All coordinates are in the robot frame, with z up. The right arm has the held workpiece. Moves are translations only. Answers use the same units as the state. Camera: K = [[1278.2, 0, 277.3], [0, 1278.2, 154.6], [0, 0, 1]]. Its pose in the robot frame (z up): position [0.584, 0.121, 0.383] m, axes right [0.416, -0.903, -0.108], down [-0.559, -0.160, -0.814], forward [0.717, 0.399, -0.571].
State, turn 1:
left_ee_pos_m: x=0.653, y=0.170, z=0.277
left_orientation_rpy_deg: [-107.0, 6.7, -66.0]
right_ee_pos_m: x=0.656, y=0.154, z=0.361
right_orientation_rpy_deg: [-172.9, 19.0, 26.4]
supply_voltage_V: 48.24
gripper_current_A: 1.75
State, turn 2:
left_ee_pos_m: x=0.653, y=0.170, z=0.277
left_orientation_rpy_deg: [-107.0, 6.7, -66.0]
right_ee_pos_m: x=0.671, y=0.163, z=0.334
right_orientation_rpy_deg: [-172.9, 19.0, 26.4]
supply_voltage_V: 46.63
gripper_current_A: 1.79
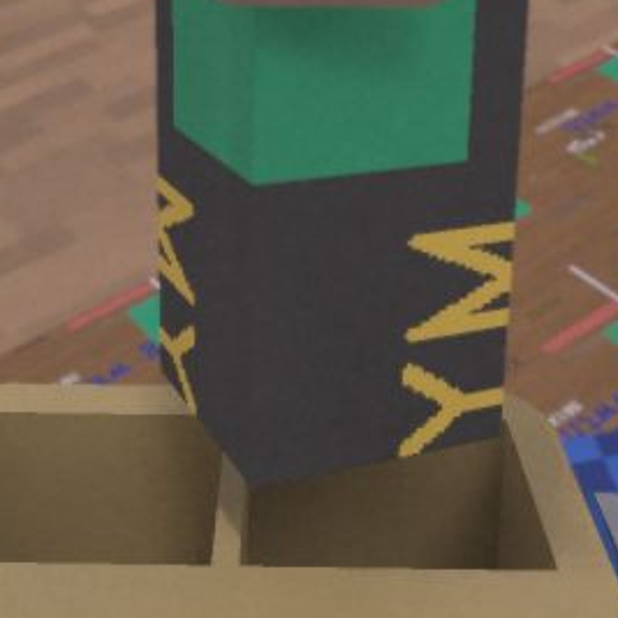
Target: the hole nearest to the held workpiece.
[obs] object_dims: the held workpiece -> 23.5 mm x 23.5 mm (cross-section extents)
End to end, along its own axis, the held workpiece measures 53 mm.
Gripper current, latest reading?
1.79 A
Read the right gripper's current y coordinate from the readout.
0.163
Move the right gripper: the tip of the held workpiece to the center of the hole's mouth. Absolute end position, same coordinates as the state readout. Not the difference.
x=0.671, y=0.157, z=0.325
